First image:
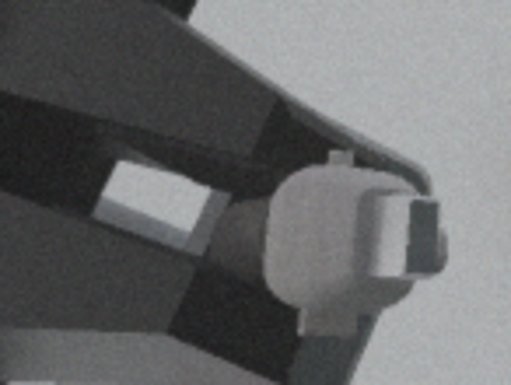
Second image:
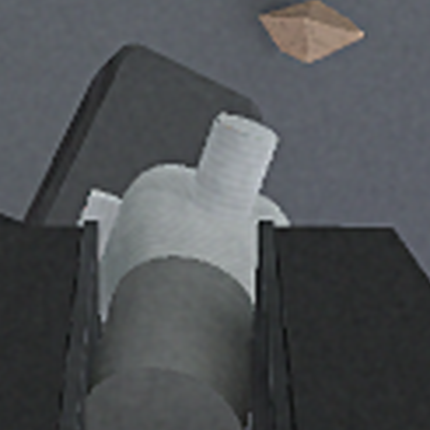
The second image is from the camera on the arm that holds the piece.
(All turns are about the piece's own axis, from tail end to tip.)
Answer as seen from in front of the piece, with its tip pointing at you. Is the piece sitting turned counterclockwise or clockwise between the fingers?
Counterclockwise
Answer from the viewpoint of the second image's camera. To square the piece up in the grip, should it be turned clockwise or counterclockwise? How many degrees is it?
Counterclockwise, 19°
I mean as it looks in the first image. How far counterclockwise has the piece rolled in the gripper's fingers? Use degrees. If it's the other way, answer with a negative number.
19
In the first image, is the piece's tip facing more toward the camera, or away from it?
Toward
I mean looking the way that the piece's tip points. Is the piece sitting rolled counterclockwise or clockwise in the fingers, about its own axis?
Clockwise
